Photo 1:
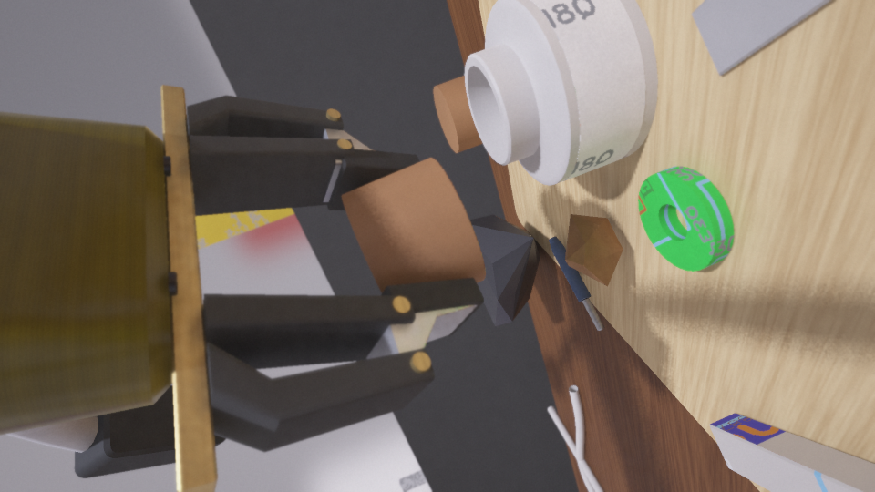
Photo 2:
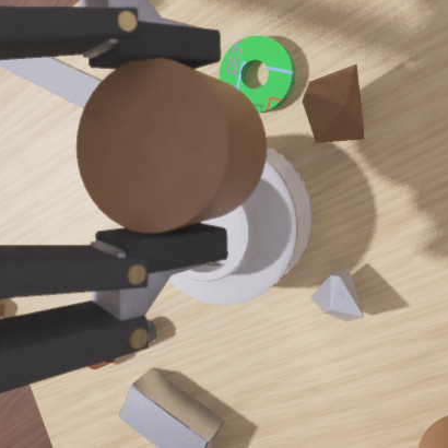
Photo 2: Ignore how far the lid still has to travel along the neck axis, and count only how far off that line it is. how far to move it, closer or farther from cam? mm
farther, 17 mm
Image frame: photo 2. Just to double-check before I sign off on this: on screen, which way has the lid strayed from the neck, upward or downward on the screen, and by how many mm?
Upward, 26 mm
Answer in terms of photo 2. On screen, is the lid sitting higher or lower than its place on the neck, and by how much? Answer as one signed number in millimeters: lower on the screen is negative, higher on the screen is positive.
+26 mm
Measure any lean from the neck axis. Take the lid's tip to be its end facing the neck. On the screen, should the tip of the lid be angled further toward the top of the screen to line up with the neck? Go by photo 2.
Yes
